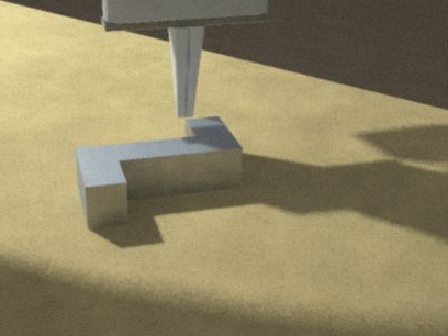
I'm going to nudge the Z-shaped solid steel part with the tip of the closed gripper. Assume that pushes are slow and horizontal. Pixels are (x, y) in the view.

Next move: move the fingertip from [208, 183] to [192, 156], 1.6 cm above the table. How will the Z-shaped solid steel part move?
It slides, and turns counterclockwise by about 25° (seen from above).
